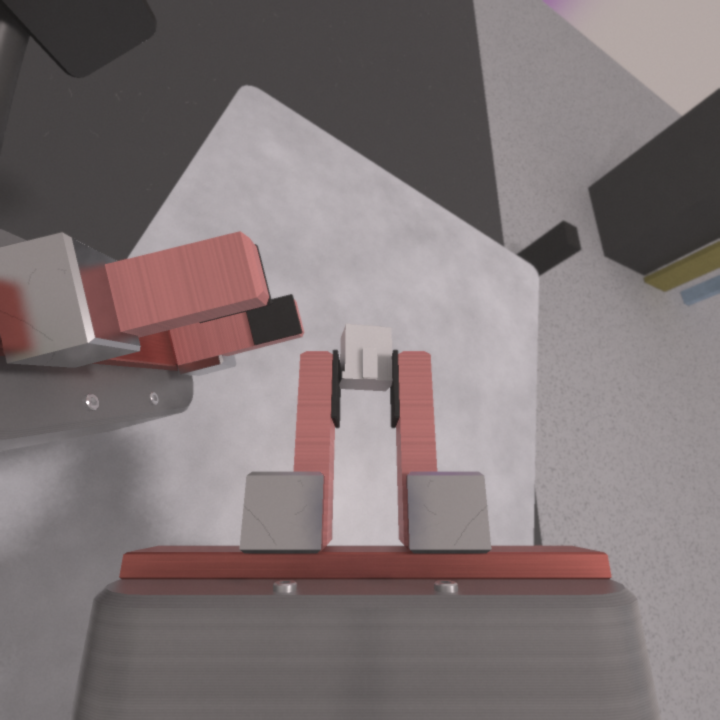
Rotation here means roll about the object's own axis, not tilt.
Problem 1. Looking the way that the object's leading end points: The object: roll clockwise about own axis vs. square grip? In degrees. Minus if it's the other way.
12

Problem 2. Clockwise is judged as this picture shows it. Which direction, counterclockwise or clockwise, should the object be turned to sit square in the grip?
counterclockwise

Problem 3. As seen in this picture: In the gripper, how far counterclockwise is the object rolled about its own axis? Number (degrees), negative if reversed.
-12

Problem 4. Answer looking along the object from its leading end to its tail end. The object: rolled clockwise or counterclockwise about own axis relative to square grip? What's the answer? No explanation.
counterclockwise
